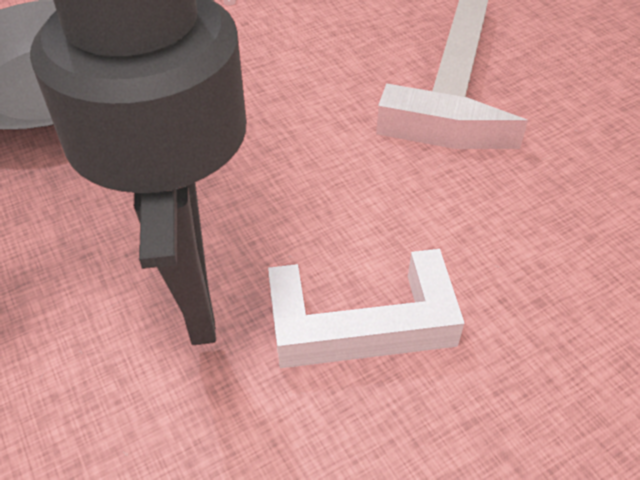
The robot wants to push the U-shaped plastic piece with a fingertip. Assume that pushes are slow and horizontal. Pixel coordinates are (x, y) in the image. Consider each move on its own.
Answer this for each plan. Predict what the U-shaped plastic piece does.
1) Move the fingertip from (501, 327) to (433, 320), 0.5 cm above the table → It slides along with almost no turn.
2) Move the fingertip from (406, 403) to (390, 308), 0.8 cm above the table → It slides, and turns counterclockwise by about 30° (seen from above).
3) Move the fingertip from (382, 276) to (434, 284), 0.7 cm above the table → It slides, and turns clockwise by about 10° (seen from above).
